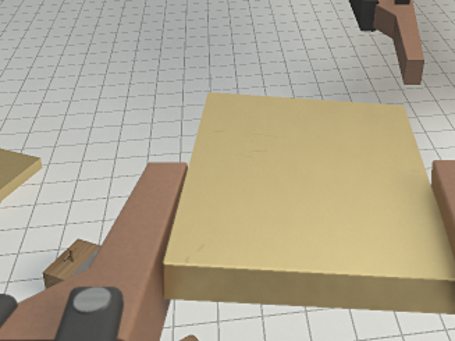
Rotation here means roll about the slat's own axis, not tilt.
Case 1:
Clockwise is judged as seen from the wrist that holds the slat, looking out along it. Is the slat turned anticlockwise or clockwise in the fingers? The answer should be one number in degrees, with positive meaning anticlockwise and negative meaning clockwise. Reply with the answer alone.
-5
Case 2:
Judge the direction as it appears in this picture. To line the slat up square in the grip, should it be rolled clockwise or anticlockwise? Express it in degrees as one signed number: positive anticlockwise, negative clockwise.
5
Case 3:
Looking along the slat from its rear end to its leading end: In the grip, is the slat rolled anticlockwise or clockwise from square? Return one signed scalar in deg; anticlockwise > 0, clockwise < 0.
-5
